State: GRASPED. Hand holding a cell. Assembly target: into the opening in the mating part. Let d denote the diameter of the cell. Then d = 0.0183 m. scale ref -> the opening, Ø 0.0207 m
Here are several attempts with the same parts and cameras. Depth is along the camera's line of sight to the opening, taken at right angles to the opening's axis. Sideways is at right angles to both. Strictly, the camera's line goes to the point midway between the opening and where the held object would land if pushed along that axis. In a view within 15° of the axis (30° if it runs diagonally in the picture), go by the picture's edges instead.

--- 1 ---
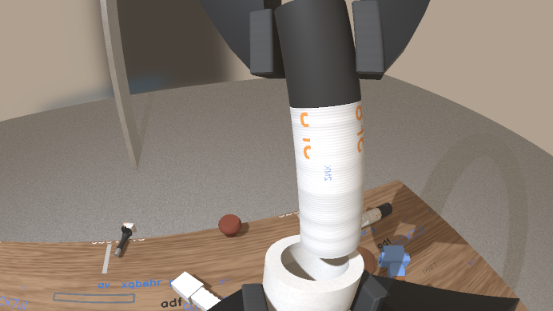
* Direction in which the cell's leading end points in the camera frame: [0.16, 0.97, 0.18]

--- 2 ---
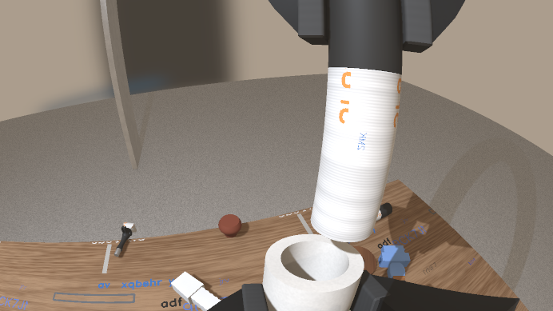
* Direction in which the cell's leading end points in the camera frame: [-0.02, 0.97, 0.23]

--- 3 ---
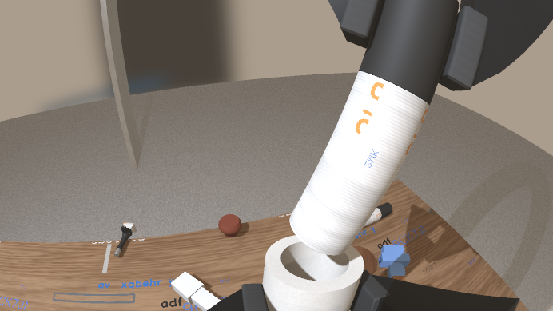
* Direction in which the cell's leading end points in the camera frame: [-0.30, 0.89, 0.35]

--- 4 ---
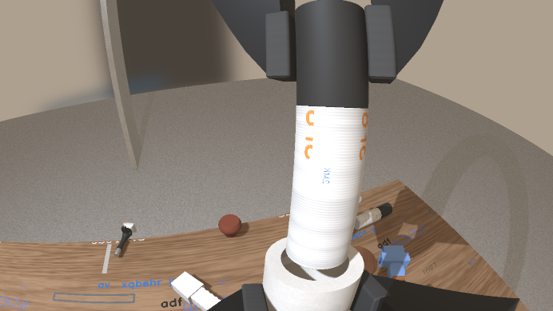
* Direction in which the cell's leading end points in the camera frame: [0.00, 0.99, 0.13]

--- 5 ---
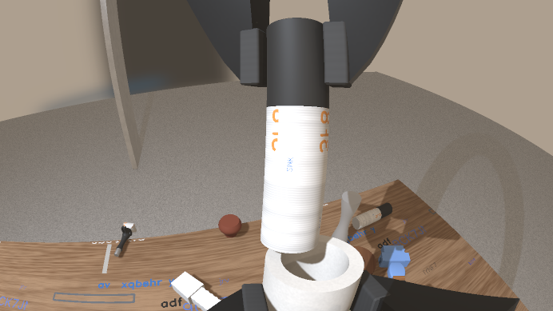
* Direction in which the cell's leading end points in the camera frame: [-0.02, 1.00, 0.04]
